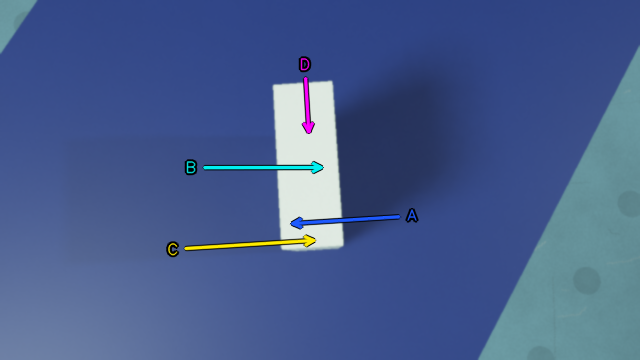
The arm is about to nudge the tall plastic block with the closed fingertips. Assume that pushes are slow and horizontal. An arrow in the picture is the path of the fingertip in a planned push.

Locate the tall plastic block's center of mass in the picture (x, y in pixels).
[311, 180]

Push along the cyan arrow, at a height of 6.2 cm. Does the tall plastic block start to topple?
Yes
